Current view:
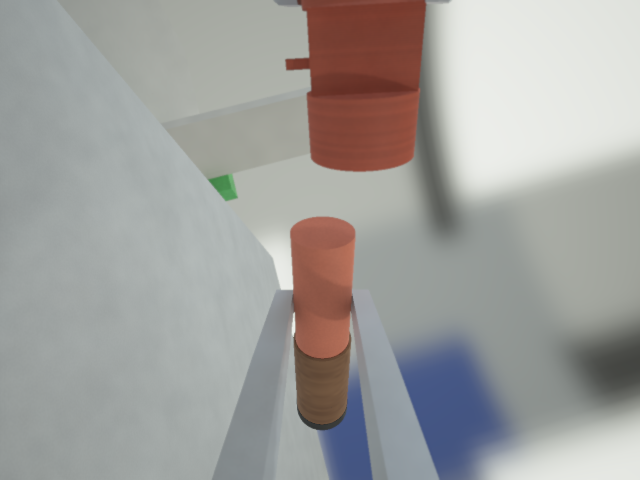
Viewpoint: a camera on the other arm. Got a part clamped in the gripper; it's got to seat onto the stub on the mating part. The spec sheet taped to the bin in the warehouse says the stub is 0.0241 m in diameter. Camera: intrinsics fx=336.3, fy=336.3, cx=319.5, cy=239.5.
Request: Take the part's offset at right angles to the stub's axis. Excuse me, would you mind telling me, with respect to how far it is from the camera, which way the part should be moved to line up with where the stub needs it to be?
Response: Nearer the camera
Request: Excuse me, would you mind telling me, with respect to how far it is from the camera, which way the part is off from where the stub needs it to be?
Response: Too far from the camera
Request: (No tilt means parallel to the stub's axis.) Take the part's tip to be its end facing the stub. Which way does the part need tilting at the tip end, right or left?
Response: Left
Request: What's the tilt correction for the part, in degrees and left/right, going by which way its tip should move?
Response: 3° left
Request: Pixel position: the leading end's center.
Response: [361, 154]
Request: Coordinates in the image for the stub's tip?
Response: [322, 231]
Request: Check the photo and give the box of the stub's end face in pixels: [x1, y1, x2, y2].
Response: [290, 216, 355, 249]
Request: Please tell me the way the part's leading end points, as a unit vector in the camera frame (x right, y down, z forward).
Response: [0.05, 0.86, 0.51]
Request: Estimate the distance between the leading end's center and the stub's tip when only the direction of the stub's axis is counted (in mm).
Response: 28
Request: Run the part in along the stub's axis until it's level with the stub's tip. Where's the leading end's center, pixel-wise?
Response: [356, 228]
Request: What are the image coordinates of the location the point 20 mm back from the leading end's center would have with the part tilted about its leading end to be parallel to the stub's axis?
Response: [365, 88]
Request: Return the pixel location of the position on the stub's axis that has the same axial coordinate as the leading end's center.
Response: [323, 156]
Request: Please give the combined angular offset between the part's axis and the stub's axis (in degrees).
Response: 3
